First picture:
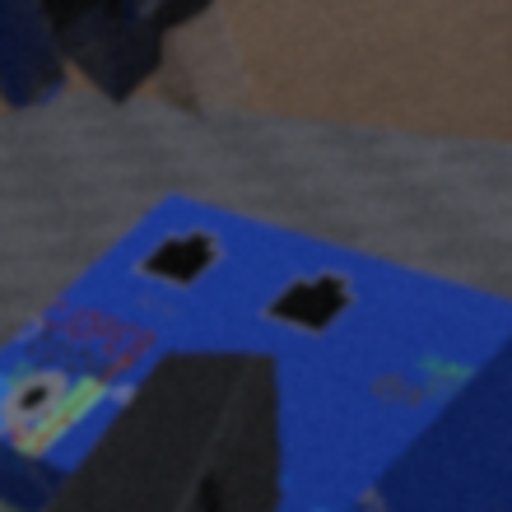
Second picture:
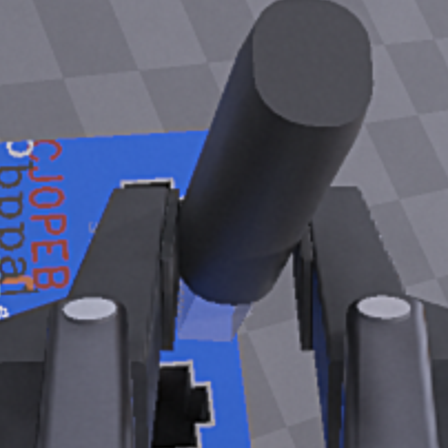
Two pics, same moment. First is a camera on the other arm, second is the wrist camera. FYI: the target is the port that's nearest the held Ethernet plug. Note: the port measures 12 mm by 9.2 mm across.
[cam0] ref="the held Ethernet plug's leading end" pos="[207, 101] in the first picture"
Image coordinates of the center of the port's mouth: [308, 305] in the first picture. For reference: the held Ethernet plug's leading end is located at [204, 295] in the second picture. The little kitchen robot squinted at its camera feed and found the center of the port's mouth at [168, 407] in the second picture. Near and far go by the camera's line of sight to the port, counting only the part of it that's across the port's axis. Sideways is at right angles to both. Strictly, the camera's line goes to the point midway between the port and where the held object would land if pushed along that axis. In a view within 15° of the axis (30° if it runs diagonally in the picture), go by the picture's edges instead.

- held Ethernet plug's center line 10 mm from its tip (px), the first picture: [181, 37]
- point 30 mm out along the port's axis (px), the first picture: [213, 138]
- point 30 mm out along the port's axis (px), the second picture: [180, 325]
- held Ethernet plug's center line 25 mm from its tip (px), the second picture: [244, 208]
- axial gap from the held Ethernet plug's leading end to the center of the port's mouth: 33.1 mm
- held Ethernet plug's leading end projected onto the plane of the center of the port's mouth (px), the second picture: [188, 388]
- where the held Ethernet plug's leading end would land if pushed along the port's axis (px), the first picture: [312, 287]

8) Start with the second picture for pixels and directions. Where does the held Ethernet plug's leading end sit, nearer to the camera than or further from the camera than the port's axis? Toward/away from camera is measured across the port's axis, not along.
further

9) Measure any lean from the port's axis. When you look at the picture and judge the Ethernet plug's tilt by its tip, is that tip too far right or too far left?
The tip is too far left.

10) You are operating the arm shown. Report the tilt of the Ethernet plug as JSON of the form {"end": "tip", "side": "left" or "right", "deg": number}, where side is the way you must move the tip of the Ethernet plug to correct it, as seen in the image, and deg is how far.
{"end": "tip", "side": "right", "deg": 6.1}

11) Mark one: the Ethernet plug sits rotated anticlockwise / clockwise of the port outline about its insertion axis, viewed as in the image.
clockwise

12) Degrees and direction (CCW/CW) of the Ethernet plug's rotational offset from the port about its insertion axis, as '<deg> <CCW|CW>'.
6.5 CW

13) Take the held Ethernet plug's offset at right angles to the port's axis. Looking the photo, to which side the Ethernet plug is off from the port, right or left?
Right

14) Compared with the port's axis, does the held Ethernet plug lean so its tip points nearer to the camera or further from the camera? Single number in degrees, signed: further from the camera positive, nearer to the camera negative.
0.4
